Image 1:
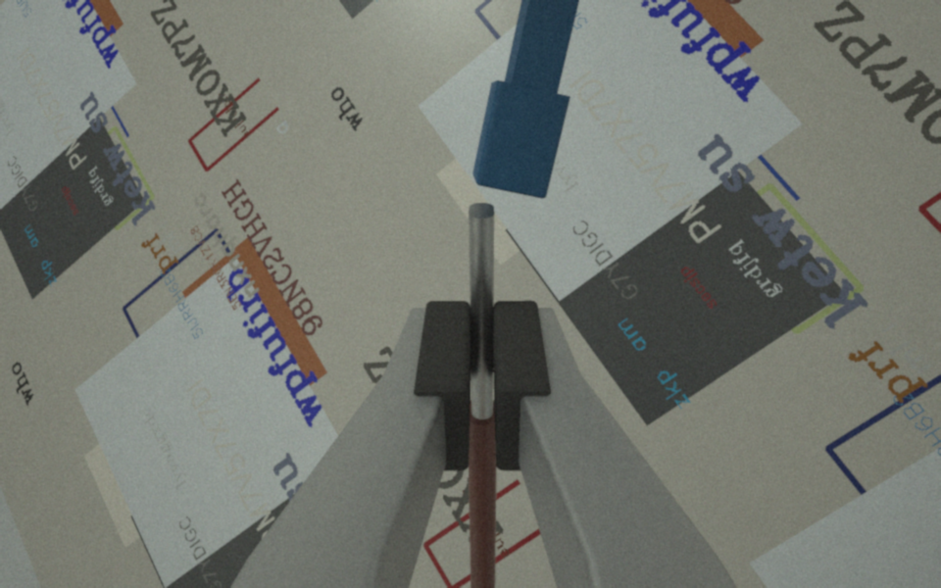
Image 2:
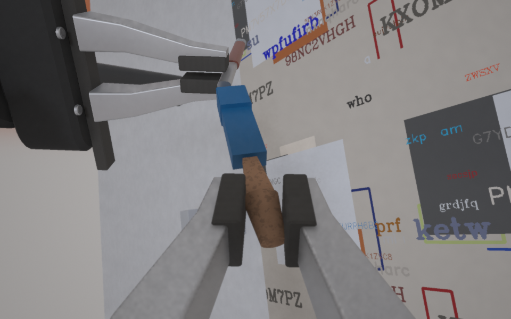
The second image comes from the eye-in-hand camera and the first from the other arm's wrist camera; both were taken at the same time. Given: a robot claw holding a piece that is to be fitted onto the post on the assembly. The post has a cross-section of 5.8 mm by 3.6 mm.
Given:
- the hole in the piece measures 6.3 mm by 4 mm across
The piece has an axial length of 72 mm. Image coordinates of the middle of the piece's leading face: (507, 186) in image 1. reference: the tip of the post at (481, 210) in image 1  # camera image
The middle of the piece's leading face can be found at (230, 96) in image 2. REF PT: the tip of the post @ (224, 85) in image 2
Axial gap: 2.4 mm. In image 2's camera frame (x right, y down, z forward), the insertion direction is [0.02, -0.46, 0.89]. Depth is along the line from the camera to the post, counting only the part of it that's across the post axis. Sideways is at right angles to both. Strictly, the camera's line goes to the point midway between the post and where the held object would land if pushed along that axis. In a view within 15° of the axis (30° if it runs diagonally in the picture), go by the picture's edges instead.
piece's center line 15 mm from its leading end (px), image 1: (531, 78)
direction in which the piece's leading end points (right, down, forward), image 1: [-0.21, 0.94, 0.26]
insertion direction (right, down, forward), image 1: [0.01, 0.87, 0.49]
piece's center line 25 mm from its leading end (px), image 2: (241, 131)
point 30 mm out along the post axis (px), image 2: (214, 111)
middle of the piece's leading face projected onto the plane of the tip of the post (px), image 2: (231, 94)
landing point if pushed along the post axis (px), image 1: (506, 202)
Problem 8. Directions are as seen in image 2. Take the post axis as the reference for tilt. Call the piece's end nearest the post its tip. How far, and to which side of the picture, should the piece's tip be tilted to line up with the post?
17° to the right
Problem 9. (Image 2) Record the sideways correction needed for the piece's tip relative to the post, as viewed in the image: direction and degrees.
Right, 17°
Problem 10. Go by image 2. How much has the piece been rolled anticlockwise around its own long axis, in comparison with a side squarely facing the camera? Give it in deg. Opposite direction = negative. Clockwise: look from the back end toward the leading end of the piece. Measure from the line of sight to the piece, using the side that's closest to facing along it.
-12
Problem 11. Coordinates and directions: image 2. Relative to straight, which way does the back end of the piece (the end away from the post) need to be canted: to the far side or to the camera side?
Camera side
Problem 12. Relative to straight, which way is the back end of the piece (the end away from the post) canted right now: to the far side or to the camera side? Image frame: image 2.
Far side
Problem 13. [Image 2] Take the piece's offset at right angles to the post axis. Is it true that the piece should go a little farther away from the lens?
No
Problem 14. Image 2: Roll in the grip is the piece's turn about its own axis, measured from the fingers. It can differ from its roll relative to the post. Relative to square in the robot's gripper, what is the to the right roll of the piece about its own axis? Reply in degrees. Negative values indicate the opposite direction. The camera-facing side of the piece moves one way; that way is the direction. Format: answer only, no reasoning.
2
